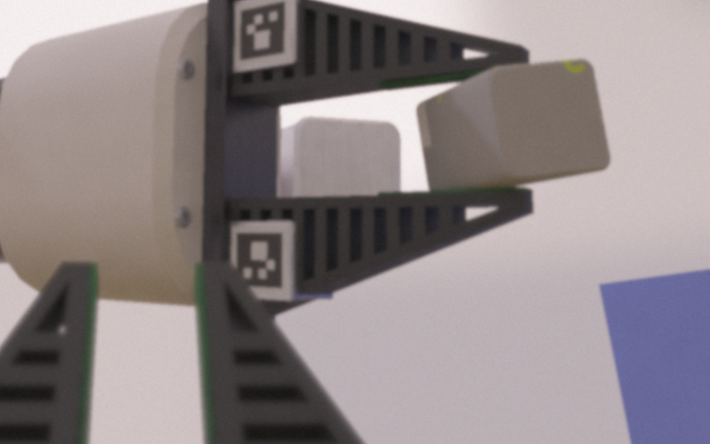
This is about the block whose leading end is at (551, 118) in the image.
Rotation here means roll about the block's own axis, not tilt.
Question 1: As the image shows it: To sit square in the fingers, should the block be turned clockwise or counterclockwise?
Clockwise

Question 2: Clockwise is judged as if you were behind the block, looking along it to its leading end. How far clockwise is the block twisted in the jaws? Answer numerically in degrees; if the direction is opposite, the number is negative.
8.6

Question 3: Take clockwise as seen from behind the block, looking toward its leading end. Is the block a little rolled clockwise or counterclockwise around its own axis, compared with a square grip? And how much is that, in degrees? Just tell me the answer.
Clockwise, 8.6°

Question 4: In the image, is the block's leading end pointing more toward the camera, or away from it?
Toward
